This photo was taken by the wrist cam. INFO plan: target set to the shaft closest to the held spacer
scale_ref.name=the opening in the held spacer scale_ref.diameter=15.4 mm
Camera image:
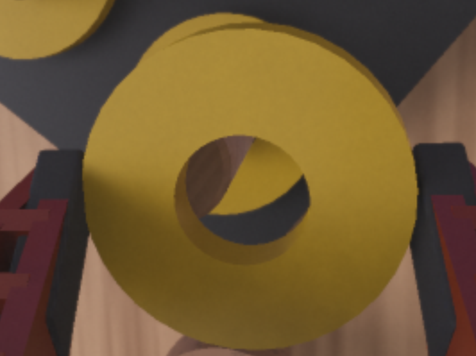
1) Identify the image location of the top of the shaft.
[171, 168]
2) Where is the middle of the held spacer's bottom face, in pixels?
[248, 185]
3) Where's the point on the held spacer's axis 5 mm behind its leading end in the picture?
[242, 198]
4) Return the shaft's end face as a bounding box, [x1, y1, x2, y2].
[121, 116, 223, 218]
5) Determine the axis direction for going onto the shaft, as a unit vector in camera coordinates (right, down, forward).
[0.20, -0.30, 0.93]
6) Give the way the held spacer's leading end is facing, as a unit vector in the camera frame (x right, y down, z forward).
[0.25, -0.39, 0.89]
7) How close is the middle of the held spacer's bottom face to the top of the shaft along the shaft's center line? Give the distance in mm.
Can't tell exactly when looking along the axis: about 2 to 13 mm. A side view would settle it.
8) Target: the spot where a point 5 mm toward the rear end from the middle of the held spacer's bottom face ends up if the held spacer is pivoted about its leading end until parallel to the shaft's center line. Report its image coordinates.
[244, 194]
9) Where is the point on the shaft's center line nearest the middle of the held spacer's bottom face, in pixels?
[166, 173]
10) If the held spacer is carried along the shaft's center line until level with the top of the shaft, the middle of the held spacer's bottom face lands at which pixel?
[250, 180]
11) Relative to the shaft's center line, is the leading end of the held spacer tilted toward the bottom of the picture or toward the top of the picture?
Up
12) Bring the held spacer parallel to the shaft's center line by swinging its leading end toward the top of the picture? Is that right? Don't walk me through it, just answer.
No
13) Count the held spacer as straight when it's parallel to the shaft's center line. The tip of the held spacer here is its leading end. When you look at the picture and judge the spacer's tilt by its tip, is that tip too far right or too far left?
The tip is too far right.
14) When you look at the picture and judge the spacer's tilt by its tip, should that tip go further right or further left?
The tip should go further left.
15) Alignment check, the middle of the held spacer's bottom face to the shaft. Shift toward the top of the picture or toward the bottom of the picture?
Up
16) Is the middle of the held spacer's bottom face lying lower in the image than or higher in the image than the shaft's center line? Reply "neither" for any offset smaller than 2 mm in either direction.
neither
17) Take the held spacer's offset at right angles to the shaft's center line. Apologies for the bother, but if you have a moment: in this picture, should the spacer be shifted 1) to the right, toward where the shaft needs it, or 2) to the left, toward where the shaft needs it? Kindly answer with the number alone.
2
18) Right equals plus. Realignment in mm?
-9.9 mm
